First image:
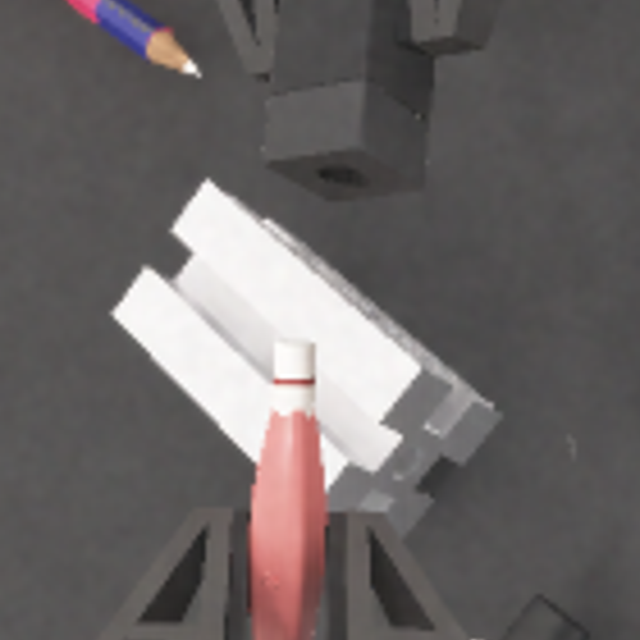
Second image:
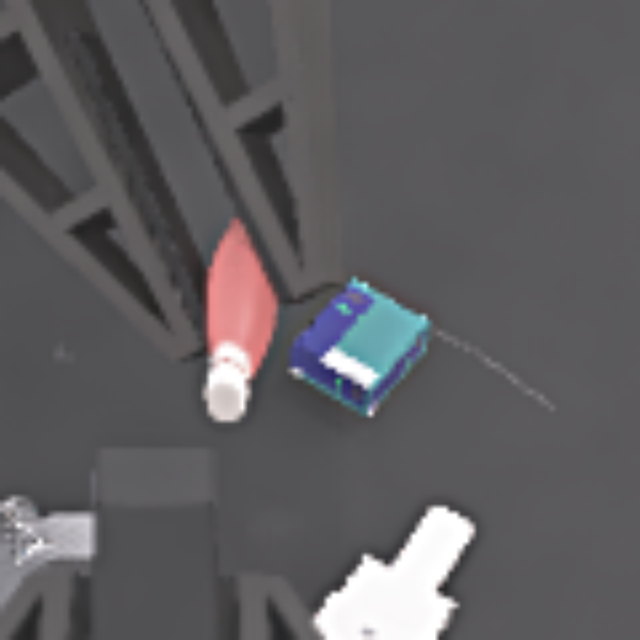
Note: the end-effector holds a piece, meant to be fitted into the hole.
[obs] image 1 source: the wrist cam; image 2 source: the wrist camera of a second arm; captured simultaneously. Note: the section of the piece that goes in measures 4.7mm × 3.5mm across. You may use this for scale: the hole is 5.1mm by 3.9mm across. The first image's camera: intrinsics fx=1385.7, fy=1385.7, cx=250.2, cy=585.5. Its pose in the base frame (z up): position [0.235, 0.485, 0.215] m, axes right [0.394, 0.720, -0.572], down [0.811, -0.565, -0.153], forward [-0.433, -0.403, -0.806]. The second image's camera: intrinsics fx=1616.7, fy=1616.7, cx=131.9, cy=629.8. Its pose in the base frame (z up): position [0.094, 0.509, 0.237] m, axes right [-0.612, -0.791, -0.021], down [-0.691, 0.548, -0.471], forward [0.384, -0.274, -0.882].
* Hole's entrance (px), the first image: (343, 177)
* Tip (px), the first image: (295, 342)
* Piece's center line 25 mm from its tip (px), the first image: (285, 600)
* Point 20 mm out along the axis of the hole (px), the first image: (322, 401)
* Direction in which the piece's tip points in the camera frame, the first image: [0.03, -0.97, -0.26]
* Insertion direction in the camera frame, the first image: [0.10, -0.99, 0.03]
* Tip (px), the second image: (225, 402)
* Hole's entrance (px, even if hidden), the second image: (155, 489)
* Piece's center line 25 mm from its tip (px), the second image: (247, 269)
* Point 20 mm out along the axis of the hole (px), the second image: (156, 320)
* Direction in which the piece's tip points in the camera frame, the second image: [-0.14, 0.66, -0.73]
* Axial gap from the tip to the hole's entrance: 13.6 mm
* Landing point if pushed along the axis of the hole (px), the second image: (227, 518)
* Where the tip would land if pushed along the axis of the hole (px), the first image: (309, 199)
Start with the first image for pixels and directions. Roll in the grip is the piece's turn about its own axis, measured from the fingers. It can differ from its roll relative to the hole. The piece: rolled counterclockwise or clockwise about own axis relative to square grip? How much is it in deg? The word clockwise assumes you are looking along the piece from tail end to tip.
Can't tell exactly from this view: somewhere between 1 degree clockwise and 30 degrees counterclockwise. I'd look again from closer, or from another side.
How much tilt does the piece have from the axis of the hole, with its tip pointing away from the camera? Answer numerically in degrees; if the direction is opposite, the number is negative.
-17
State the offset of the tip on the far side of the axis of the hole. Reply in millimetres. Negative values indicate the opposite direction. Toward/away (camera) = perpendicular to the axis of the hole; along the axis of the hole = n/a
7.2
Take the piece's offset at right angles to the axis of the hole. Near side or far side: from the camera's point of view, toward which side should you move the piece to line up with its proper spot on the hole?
Near side
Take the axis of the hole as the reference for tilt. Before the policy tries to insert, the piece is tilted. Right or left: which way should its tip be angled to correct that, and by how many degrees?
Right, 3 degrees
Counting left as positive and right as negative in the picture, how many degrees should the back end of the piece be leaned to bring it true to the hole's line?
3°
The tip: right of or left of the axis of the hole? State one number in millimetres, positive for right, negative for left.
-2.9
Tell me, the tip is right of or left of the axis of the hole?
Left
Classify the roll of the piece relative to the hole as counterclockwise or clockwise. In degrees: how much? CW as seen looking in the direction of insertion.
Unclear from this view: probably between 37 degrees clockwise and 6 degrees clockwise. I'd look again from closer, or from another side.
